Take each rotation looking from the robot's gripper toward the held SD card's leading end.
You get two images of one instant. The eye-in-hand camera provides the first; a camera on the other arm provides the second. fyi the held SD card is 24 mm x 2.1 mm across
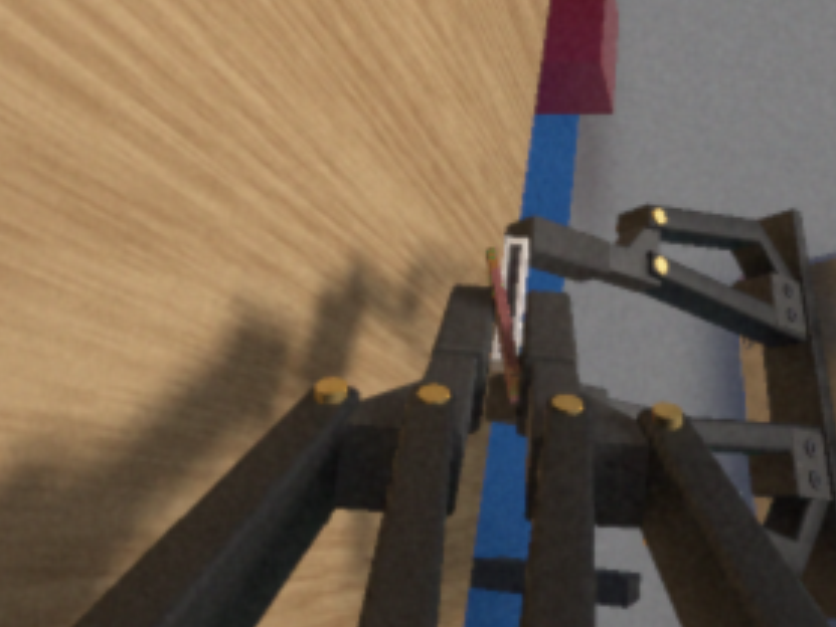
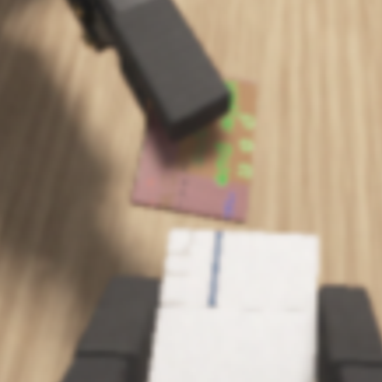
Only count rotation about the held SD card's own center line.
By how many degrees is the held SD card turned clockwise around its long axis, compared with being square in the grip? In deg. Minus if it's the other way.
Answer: -19
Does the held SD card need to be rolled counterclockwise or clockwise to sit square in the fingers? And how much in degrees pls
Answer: clockwise, 19°
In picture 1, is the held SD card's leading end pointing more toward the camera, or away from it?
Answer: away
